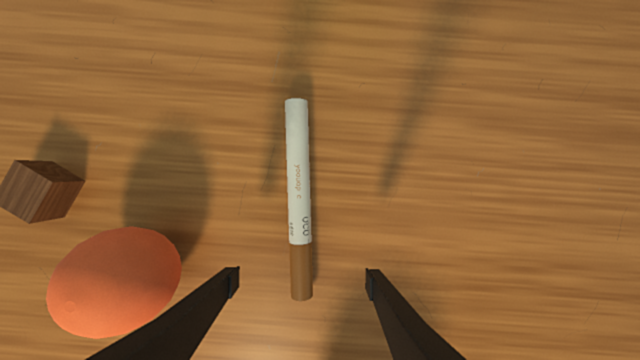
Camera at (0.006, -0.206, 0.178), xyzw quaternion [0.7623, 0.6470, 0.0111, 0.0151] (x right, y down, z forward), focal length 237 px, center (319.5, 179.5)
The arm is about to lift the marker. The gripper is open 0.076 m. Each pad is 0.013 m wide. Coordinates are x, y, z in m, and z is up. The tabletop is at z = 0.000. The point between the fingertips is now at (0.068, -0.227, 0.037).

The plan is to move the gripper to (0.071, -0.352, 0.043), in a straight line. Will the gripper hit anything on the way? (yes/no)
yes

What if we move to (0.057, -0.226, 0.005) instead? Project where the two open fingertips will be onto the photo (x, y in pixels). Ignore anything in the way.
(253, 243) and (356, 244)
